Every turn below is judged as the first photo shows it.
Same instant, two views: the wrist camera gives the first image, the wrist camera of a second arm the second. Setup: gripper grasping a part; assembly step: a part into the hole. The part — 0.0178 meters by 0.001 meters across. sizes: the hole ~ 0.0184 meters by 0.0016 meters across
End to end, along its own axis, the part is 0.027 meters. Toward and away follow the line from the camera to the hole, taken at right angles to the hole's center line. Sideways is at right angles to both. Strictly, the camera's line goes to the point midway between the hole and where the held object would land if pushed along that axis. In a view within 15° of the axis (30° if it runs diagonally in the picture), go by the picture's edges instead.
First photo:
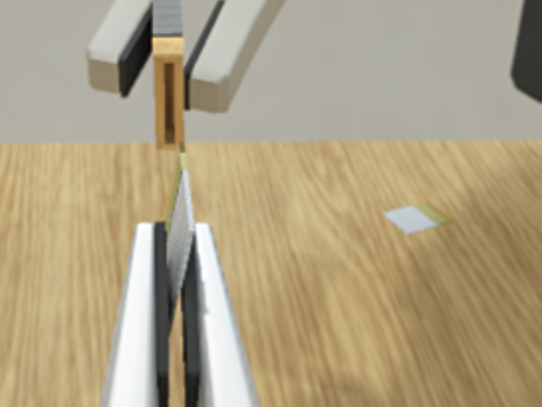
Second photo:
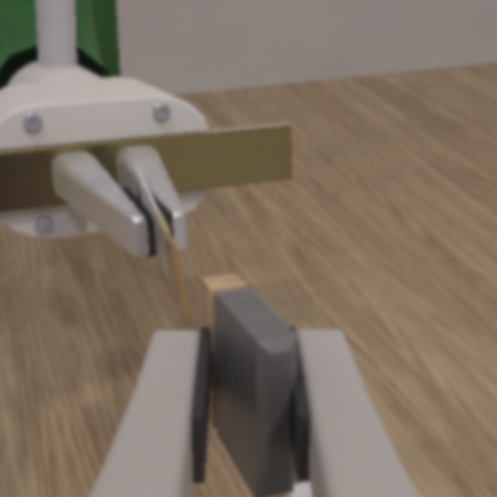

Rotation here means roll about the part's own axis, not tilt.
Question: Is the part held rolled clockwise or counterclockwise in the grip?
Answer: Clockwise
